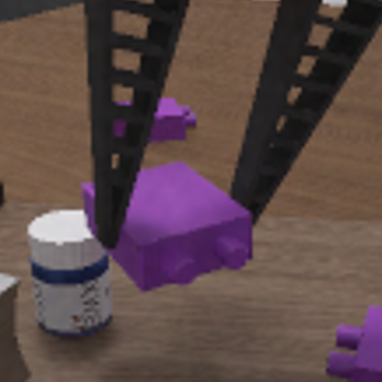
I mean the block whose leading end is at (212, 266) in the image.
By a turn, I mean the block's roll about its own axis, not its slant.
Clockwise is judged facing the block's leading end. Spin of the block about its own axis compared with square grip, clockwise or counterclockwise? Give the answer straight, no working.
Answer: Counterclockwise
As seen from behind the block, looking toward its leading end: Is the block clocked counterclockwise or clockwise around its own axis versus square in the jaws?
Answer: Clockwise
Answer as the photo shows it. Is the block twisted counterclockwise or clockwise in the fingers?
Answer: Counterclockwise
